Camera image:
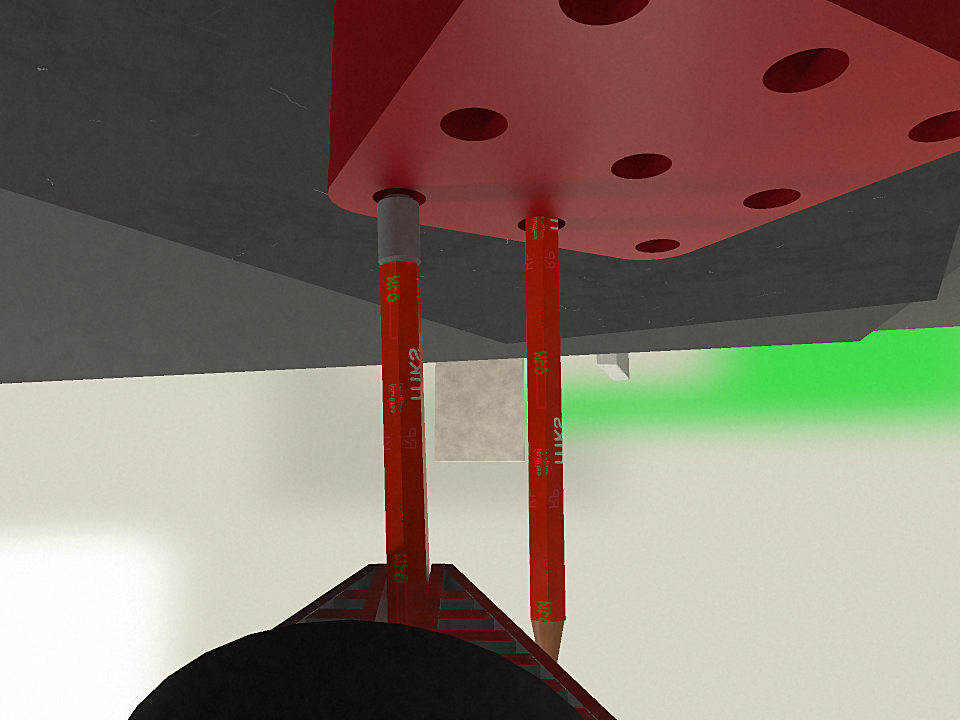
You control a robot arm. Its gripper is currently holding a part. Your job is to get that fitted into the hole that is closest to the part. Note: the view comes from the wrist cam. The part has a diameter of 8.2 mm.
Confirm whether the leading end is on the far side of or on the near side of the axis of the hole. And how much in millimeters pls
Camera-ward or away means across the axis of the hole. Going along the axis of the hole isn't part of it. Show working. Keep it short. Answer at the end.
Leading end at (398, 200), hole at (399, 198)
Gap along the axis ≈ 1.2 mm
Pushed straight in, it lands at (398, 194)
Its miss has a component of 3.8 px to the near side
Scale that way ≈ 1.94 px/mm
Offset = 3.8 / 1.94 = 2.0 mm
Answer: near side, 2.0 mm
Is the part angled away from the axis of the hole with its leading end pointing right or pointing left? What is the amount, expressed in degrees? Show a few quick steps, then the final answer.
Leading end at (398, 200)
50 mm back along its center line: (405, 457)
If it were straight, that would be at (393, 457)
The difference has a component of 11.7 px right
At about 5.45 px/mm, that's 11.7 / 5.45 = 2.1 mm
Its tail end leans asin(2.1 / 50) = 2° that way, so its leading end points left
Answer: left, 2°
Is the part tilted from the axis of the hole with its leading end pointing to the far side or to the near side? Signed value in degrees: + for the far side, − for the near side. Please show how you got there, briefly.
If it were straight, the part would be seen about 68° from end-on
It's seen about 67° from end-on
Its tail end leans 68 - 67 = 1° to the near side, so its leading end points to the far side
Answer: 1
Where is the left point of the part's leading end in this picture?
(382, 200)
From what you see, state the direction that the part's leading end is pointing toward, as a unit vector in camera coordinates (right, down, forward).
[-0.05, -0.98, 0.17]
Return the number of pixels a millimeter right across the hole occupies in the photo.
5.0
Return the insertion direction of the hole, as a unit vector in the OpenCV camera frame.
[0.00, -0.99, 0.15]
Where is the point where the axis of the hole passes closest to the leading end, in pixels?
(399, 204)
